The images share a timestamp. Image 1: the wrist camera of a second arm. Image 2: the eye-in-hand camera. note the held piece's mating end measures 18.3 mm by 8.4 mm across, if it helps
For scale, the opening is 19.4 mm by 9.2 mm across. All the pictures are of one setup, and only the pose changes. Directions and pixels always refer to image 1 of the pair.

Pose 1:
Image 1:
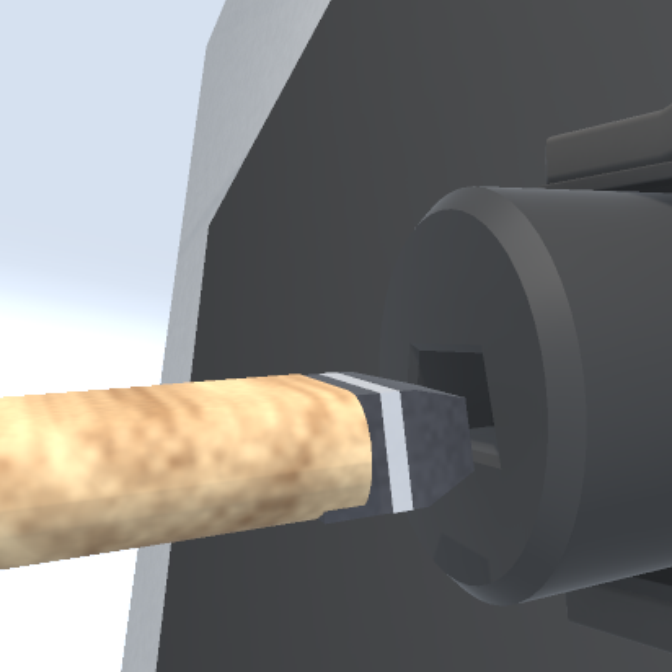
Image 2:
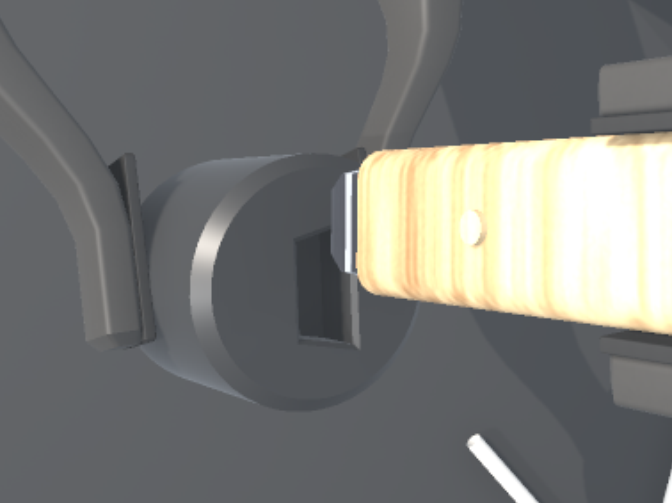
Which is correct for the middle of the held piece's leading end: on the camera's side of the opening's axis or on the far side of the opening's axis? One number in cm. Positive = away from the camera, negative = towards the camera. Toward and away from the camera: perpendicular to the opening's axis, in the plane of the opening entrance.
-1.0
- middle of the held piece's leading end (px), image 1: [440, 423]
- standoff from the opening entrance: 0.5 cm

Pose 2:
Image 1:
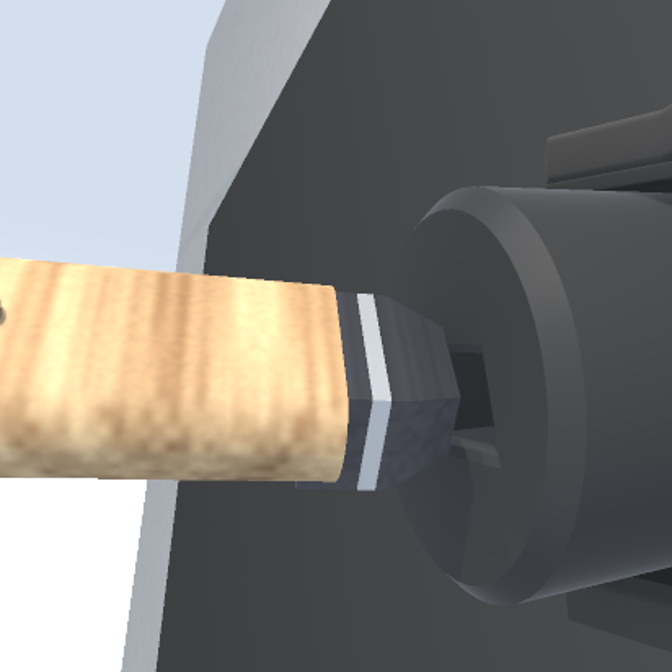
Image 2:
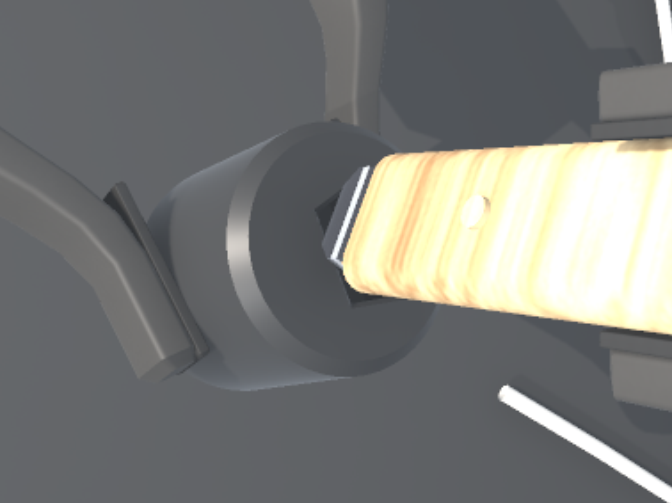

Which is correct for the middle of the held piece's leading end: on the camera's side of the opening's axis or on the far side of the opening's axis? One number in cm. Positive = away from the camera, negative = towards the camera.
-0.5
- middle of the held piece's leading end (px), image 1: [444, 383]
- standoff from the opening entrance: 0.2 cm

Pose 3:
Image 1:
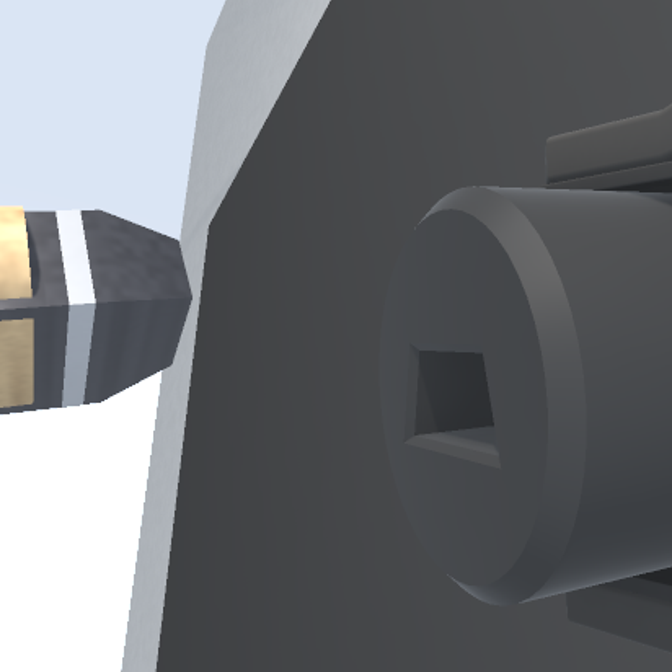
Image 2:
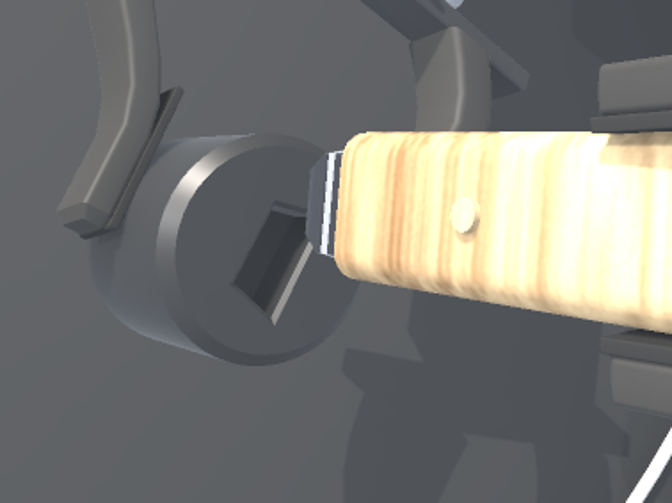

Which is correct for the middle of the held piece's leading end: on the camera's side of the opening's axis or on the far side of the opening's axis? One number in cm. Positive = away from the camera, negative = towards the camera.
-0.6
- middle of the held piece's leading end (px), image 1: [176, 301]
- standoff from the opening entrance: 2.6 cm
